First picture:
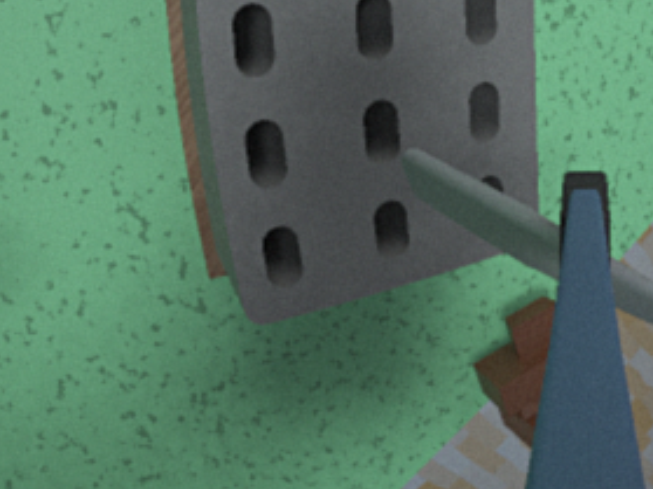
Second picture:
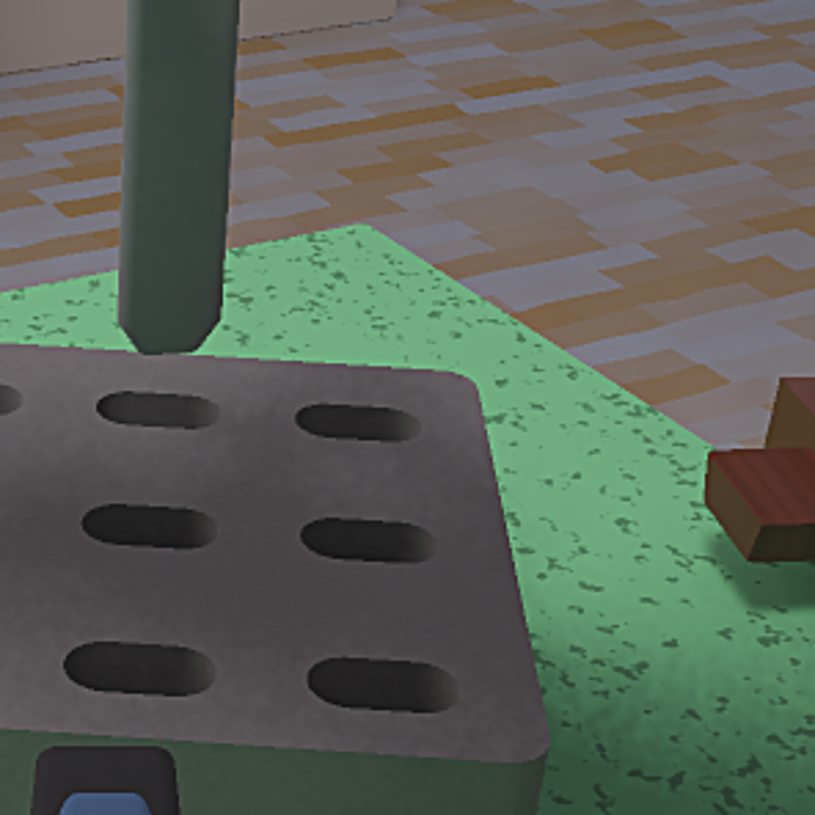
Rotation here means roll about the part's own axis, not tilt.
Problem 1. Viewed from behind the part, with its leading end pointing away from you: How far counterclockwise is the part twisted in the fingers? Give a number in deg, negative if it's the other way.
+16
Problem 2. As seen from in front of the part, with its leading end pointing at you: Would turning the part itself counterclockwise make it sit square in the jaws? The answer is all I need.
yes
